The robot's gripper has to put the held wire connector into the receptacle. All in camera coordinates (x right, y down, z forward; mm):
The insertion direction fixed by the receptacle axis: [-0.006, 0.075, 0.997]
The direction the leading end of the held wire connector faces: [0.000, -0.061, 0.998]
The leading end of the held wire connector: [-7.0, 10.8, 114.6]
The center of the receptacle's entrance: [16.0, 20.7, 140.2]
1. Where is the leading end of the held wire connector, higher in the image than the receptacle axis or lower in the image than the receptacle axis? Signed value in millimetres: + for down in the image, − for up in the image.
-8.0
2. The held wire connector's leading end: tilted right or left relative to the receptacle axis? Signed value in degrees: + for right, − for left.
0
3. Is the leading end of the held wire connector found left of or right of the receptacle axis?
Left
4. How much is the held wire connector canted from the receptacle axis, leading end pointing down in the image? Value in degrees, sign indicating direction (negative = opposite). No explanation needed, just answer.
-8
